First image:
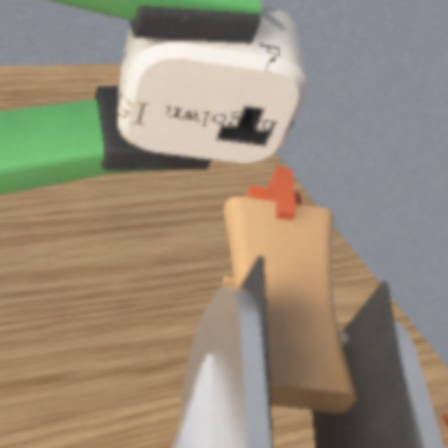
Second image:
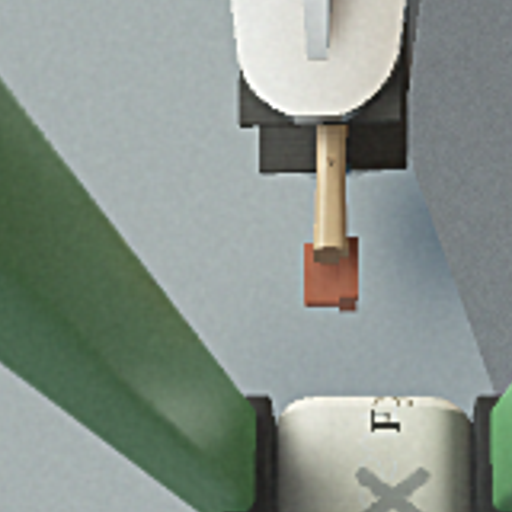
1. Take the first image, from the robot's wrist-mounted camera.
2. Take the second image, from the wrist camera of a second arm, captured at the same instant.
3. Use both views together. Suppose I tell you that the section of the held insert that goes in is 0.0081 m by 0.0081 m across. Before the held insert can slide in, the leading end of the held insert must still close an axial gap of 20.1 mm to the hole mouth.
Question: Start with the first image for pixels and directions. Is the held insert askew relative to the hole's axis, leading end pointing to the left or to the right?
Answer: right
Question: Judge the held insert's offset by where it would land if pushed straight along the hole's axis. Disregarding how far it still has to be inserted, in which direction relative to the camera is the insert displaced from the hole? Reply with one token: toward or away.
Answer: toward
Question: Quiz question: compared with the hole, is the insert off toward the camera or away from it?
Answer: Toward it
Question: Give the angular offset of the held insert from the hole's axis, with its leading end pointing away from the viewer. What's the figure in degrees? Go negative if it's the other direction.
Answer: 1
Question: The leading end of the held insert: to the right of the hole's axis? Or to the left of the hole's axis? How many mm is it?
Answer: right, 4 mm
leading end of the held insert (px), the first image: (277, 183)
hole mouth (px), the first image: (247, 125)
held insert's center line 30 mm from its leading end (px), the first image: (288, 366)
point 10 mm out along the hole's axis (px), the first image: (252, 168)
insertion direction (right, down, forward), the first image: [-0.06, -0.67, 0.74]
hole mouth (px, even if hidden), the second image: (384, 435)
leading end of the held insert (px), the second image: (330, 304)
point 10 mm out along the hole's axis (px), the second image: (384, 369)
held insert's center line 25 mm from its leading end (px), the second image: (331, 139)
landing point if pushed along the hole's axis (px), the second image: (330, 437)
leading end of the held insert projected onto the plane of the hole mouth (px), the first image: (264, 93)
